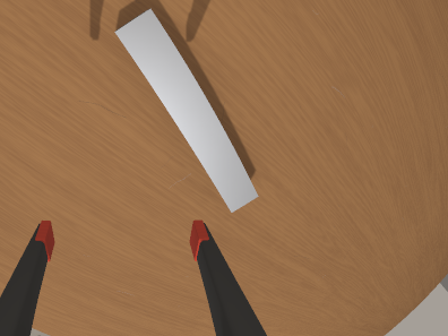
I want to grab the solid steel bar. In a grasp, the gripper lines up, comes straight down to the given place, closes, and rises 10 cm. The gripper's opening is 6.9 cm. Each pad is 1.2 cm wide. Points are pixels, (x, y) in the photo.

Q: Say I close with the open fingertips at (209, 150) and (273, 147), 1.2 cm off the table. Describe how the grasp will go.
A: A finger hits the solid steel bar on the way in.
